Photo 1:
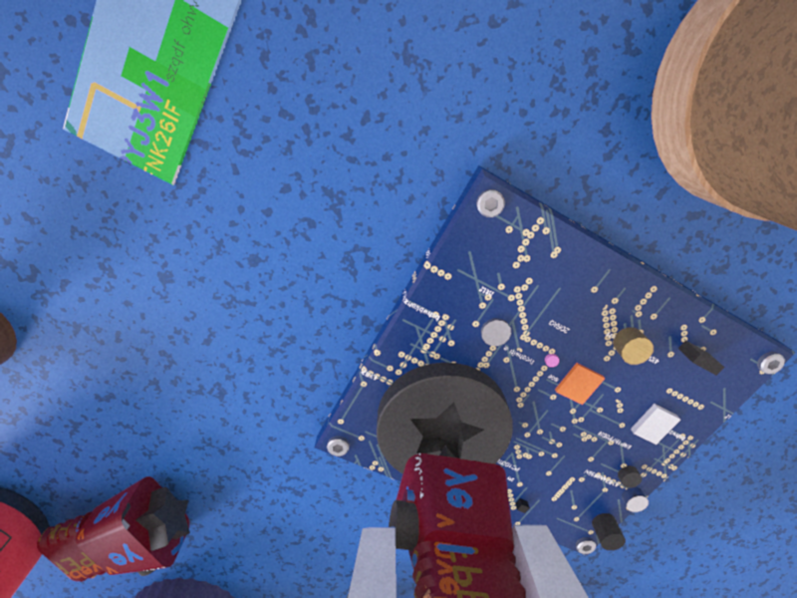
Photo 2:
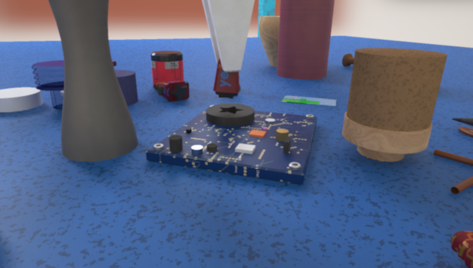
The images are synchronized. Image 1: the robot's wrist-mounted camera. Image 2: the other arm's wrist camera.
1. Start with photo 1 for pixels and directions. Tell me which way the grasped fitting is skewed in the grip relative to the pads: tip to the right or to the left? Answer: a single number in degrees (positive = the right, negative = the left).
-1
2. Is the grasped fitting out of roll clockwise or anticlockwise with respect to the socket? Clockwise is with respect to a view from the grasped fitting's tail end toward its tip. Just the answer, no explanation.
anticlockwise
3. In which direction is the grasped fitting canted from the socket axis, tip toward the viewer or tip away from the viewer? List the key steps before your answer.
If it were straight, the grasped fitting would be seen about 45° from end-on
It's seen about 42° from end-on
Its tail end leans 45 - 42 = 3° toward the viewer, so its tip points away from the viewer
Final answer: away
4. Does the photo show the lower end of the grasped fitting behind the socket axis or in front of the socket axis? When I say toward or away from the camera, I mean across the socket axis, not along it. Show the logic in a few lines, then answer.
Photo 1: tip at (447, 472), socket at (444, 434)
Photo 2: tip at (226, 95), socket at (230, 109)
Let g be the gap along the axis, d the offset away from photo 1's camera, and s the offset to the right in photo 1
s ≈ -0.8 mm
In photo 1 it looks 9.6 mm out along the axis: 0.65 g + 0.76 d = 9.6
In photo 2 it looks 10.6 mm out along the axis: 0.96 g - 0.09 d - 0.27 s = 10.6
Solving: g = 11.1 mm, d = 3.1 mm
Final answer: behind
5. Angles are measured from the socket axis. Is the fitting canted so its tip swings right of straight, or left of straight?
Left
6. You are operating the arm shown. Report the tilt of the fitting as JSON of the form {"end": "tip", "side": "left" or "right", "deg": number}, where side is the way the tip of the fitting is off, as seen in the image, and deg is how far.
{"end": "tip", "side": "left", "deg": 2}
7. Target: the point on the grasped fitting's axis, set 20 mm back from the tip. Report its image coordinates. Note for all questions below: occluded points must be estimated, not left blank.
(459, 536)
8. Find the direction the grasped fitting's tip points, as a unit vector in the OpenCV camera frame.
[-0.05, -0.38, 0.92]
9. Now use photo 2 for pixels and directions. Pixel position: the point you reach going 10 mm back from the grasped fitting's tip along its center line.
(227, 82)
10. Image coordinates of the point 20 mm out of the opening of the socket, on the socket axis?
(230, 84)
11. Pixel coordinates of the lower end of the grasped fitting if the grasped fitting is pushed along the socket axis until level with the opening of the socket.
(226, 109)
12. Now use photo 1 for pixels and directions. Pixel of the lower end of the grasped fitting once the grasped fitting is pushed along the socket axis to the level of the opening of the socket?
(443, 443)
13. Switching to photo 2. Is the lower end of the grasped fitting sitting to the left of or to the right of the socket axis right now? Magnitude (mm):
3.2 mm left
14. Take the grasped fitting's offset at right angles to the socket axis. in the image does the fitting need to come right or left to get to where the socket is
right
